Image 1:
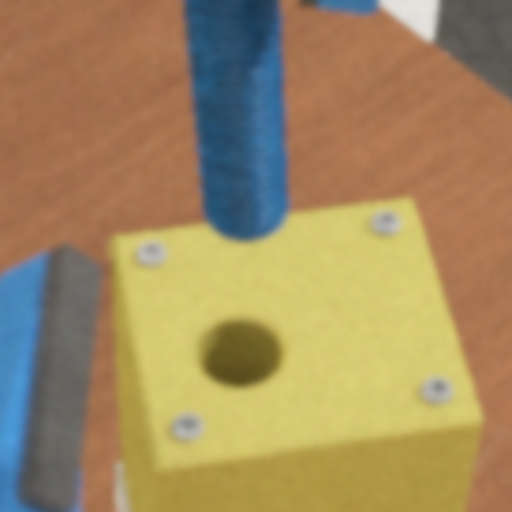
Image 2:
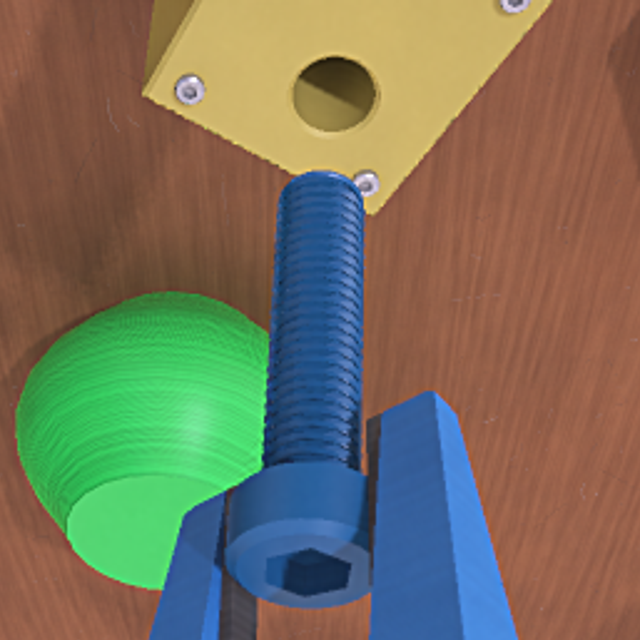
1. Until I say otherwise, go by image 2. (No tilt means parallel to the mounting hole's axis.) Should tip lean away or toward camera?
away
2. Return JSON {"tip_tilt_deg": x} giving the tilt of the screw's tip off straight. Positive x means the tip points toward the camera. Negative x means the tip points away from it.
{"tip_tilt_deg": 4}
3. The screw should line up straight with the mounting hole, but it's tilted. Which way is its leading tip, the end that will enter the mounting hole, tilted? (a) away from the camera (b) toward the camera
b
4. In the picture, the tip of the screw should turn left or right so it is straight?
left
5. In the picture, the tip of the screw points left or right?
right
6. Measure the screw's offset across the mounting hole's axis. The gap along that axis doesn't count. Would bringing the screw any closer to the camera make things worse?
Yes
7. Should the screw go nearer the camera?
No
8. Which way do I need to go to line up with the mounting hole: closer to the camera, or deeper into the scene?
Deeper into the scene.
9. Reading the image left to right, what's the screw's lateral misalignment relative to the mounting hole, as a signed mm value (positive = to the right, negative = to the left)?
-1.9 mm
